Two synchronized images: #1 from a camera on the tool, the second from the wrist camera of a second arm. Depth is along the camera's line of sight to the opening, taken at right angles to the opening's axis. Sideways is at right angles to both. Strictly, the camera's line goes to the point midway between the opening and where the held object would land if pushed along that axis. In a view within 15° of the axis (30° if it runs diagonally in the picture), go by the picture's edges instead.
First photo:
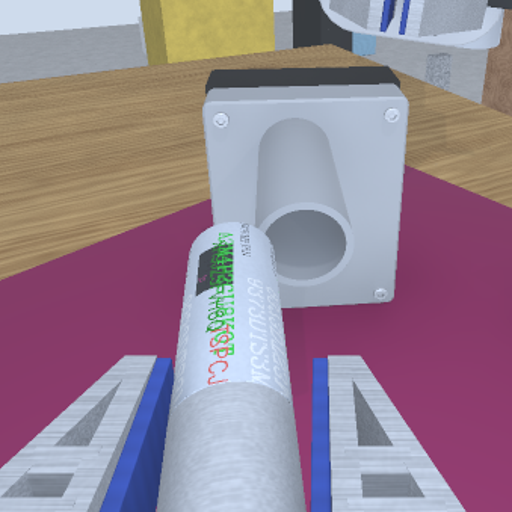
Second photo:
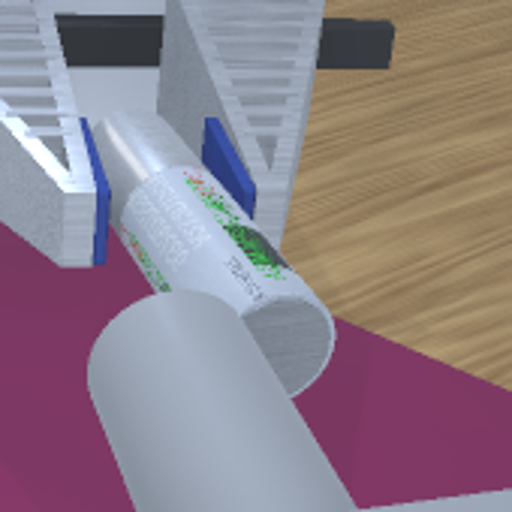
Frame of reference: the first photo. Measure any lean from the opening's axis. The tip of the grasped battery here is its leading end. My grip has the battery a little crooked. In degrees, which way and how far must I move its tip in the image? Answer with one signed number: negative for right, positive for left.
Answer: -4°
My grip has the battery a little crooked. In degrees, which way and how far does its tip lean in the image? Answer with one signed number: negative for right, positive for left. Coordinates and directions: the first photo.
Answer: 4°
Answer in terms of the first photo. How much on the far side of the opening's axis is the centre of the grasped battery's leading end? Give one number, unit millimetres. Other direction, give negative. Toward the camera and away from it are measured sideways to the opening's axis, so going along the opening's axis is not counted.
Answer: +1.6
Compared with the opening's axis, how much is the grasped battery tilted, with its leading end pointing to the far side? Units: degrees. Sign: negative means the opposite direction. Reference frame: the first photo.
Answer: 0
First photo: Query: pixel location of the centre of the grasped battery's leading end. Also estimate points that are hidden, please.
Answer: [232, 256]
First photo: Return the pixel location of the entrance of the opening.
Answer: [304, 246]
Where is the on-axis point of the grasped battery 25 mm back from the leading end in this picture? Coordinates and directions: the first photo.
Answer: [232, 343]
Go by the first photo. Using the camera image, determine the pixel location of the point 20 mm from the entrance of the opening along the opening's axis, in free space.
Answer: [310, 308]
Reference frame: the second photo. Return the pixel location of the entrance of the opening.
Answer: [169, 362]
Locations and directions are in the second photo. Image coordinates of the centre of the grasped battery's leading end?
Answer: [276, 351]
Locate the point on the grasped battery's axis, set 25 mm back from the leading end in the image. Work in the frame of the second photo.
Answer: [210, 264]
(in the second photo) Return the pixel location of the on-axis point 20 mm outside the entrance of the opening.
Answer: [131, 286]
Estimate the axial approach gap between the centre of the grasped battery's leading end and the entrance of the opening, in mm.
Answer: 1.4
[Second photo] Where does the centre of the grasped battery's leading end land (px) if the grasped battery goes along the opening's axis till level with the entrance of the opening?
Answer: [280, 357]
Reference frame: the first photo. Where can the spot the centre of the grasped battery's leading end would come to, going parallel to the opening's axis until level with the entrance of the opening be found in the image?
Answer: [232, 252]
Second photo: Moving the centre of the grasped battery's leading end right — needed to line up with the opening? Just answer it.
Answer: no
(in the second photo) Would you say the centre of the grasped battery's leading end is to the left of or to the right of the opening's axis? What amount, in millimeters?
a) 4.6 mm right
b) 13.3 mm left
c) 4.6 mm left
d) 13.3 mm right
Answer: d
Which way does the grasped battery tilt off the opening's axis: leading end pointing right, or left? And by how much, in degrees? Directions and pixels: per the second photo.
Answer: 4 deg right
